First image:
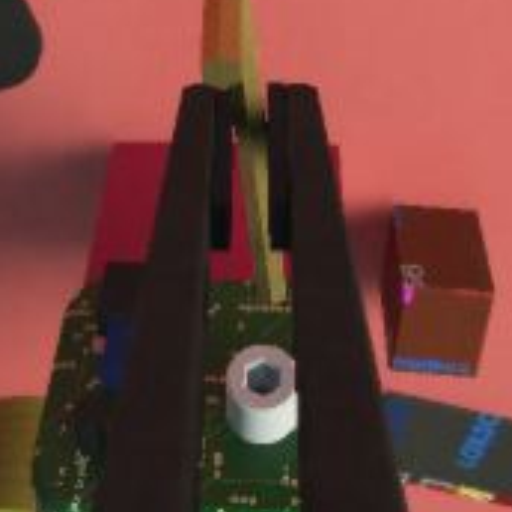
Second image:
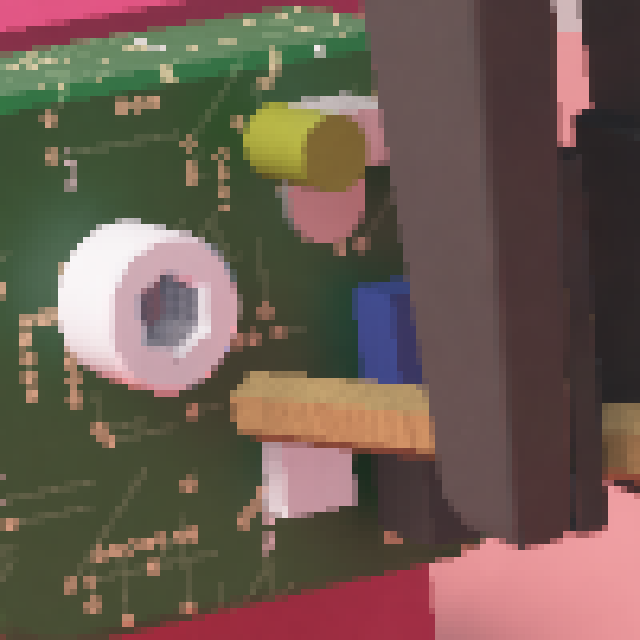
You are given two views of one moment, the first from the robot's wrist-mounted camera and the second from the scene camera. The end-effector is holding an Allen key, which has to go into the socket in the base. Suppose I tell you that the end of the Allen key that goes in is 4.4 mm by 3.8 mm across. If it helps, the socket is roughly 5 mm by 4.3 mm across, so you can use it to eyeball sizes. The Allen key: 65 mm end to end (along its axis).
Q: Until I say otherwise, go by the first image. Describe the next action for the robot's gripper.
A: Tilt the Allen key's back end 5 deg to the right and 5 deg away from the viewer, pivoting on its tip. Move the Allen key 1.3 mm to the left and 3.9 mm toward the viewer. Then push it straight in.
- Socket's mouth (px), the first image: (262, 376)
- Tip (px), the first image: (272, 293)
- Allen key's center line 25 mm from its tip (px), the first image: (255, 166)
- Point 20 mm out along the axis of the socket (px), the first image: (262, 271)
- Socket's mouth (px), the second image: (174, 313)
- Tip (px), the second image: (255, 406)
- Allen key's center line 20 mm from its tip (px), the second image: (455, 425)
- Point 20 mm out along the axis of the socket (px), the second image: (341, 361)
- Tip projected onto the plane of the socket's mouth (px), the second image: (162, 377)
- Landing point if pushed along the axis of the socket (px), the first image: (271, 351)
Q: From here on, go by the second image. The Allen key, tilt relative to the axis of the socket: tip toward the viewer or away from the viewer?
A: Toward
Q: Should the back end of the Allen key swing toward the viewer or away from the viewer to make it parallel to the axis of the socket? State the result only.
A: Toward
